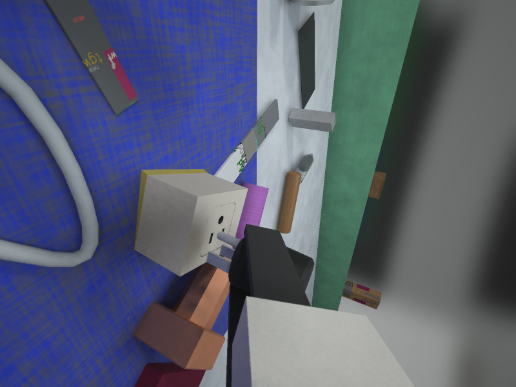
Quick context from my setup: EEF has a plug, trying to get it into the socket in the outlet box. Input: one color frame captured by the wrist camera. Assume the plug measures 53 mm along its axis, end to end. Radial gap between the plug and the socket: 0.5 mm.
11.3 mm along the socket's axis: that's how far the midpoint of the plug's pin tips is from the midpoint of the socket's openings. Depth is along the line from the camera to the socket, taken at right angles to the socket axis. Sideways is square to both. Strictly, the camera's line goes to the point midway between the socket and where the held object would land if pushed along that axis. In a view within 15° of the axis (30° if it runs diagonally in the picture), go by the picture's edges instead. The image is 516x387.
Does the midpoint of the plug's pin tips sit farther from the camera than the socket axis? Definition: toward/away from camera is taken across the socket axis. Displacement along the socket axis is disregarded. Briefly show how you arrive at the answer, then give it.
Tip at (216, 244), socket at (218, 228)
Gap along the axis ≈ 11.3 mm
Pushed straight in, it lands at (200, 236)
Its miss has a component of 12.3 px closer to the camera
Scale that way ≈ 0.79 px/mm
Offset = 12.3 / 0.79 = 15.6 mm
Answer: No
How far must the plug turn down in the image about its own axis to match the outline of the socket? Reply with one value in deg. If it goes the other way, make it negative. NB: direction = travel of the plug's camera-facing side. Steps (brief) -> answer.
Across its tip, its midline runs from (213, 257) to (219, 230)
Matched to the socket, that would run from (213, 257) to (220, 230)
So it's rolled about 1° down in the image
Answer: -1
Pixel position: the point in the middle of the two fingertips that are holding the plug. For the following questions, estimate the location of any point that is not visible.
(254, 258)
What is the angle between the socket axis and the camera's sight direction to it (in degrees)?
63
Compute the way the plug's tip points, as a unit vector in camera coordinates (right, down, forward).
[-0.87, -0.33, 0.36]
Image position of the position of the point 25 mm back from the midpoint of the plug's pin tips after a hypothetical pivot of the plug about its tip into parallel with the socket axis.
(255, 263)
